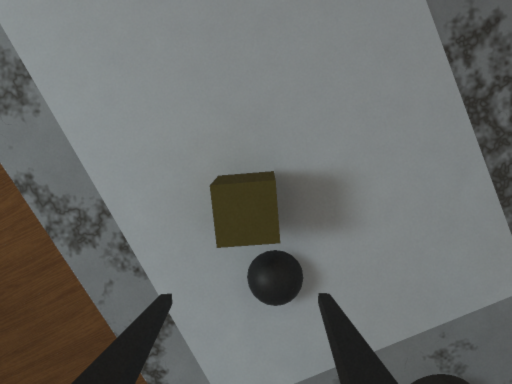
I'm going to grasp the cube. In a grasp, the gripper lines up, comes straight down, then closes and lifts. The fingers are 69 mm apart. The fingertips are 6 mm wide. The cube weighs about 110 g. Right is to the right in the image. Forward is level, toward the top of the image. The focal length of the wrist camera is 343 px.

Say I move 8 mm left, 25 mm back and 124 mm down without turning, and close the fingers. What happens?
The fingers miss it, and close on air.

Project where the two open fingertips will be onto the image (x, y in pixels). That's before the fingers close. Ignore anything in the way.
(203, 251) and (284, 251)

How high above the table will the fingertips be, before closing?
32 mm
